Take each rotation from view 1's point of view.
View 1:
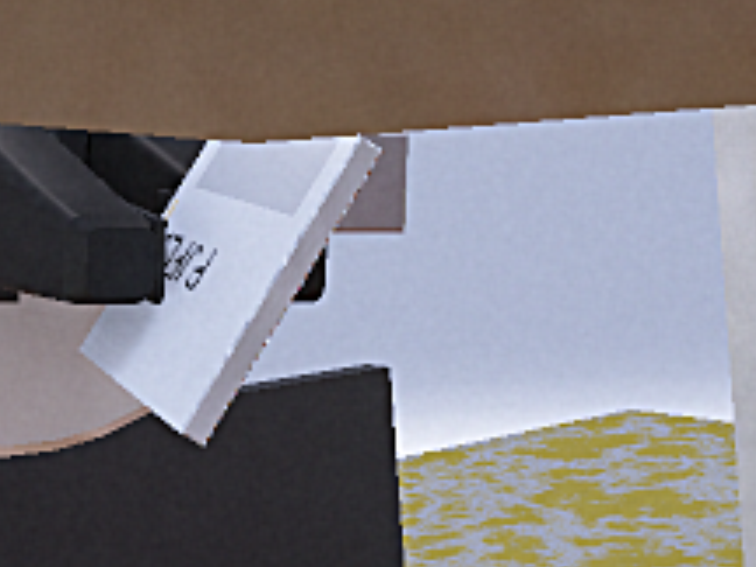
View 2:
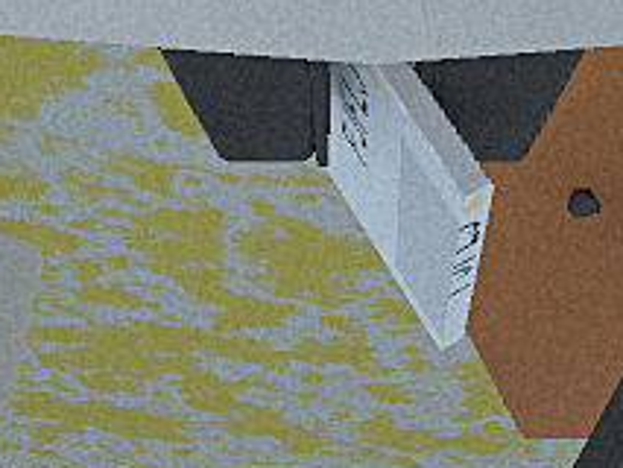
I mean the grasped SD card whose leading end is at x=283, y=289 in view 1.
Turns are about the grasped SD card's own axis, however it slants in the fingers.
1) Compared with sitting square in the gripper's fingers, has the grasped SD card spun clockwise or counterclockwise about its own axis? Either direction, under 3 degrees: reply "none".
clockwise

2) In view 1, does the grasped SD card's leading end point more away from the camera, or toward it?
toward
